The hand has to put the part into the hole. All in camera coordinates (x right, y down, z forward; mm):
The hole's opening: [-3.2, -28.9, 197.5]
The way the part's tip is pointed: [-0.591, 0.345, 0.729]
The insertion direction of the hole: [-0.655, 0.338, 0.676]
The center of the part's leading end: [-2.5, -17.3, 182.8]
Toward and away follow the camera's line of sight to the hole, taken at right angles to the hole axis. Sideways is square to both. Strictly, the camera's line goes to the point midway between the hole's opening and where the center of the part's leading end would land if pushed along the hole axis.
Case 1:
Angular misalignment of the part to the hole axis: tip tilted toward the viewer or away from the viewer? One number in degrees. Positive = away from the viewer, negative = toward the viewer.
4
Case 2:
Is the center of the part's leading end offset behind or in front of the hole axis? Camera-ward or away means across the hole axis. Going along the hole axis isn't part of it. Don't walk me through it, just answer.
In front
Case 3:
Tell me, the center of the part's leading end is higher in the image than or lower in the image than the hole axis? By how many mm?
Lower, 8.4 mm
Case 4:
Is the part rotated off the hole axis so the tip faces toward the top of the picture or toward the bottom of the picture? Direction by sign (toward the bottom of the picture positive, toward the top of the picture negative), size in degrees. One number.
3
